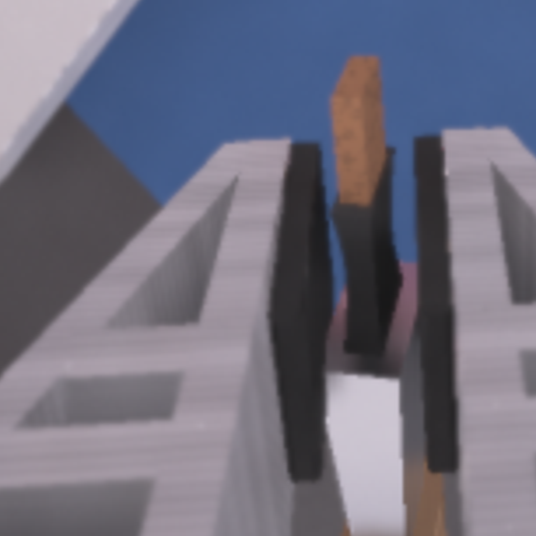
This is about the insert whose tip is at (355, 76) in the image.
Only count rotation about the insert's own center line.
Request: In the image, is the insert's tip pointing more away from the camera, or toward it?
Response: Toward

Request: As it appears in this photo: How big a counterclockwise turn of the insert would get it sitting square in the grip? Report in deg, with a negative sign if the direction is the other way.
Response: +12
